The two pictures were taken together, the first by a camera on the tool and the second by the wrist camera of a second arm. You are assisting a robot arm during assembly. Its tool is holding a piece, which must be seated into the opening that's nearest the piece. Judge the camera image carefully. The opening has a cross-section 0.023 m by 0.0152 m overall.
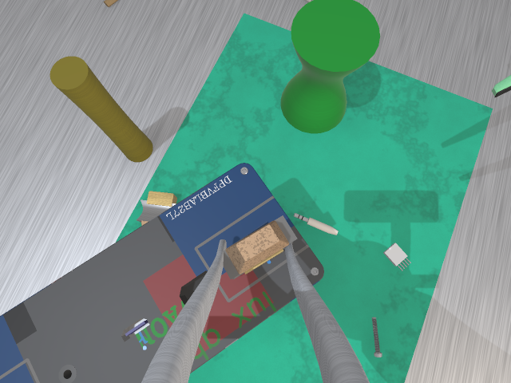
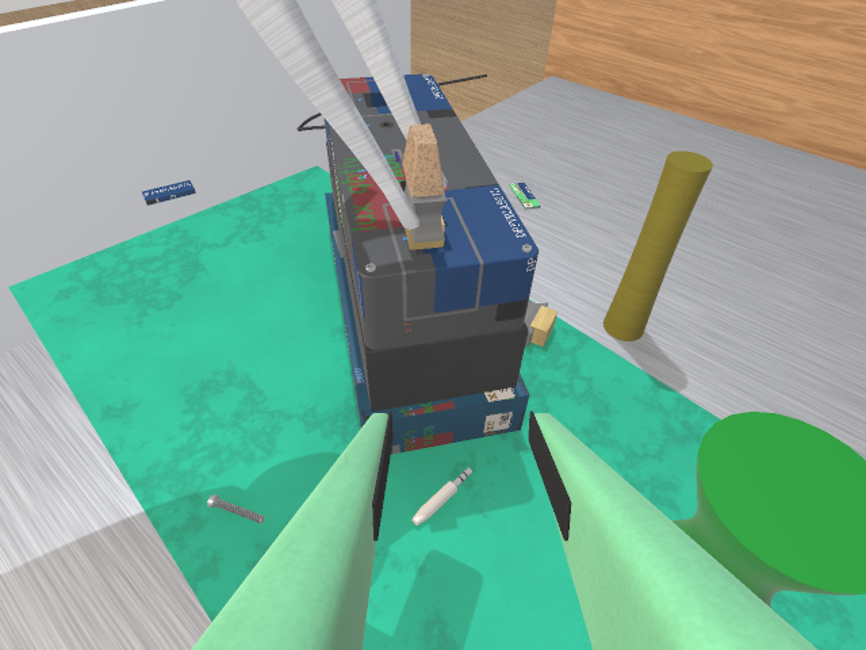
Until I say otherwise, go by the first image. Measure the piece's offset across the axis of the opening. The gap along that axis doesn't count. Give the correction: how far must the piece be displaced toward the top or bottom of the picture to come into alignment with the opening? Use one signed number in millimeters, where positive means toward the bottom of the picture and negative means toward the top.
-3 mm
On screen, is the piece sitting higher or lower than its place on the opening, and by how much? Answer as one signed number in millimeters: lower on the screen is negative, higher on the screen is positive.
-3 mm
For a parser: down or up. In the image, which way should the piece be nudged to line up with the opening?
up
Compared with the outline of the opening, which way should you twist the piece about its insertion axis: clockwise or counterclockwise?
Twist it counterclockwise.
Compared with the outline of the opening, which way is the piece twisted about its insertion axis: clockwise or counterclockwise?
It's twisted clockwise.
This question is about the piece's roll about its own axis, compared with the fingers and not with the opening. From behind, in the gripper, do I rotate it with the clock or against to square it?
with
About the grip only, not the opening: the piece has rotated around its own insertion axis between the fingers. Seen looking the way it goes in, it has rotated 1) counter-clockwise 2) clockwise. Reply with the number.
1
